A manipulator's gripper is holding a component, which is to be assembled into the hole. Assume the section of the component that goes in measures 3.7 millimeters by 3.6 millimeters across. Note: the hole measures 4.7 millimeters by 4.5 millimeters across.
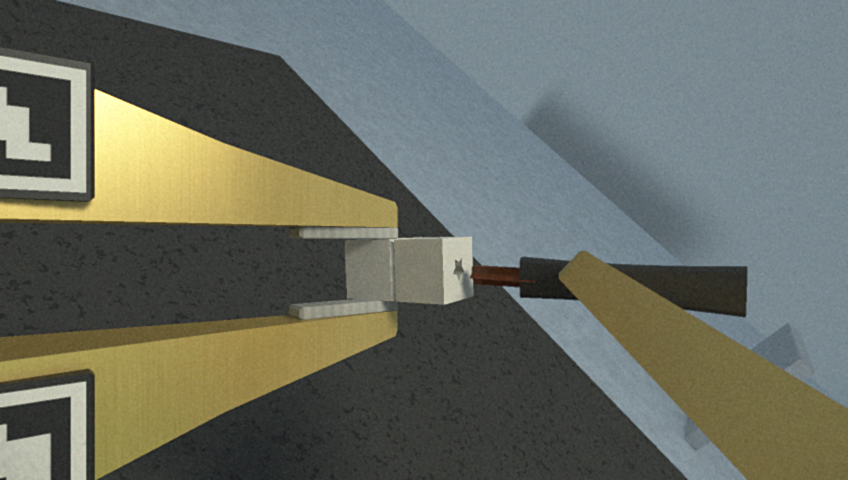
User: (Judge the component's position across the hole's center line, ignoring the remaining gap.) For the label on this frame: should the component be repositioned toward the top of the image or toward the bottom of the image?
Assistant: Top
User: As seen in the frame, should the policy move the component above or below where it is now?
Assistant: Above
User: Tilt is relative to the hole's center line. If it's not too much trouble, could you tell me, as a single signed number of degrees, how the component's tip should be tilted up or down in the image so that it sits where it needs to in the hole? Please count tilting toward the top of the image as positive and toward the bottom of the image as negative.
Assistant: -2°
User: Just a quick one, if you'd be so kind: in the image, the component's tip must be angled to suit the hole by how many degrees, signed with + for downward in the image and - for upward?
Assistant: +2°
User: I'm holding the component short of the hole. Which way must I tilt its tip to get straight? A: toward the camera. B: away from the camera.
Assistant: B
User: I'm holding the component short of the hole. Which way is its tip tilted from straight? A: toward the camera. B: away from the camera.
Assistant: A
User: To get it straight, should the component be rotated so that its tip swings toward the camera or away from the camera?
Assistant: Away from the camera
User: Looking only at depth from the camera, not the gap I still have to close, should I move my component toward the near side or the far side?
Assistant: Toward the near side.
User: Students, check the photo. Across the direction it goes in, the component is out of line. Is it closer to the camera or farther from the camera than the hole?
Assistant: Farther
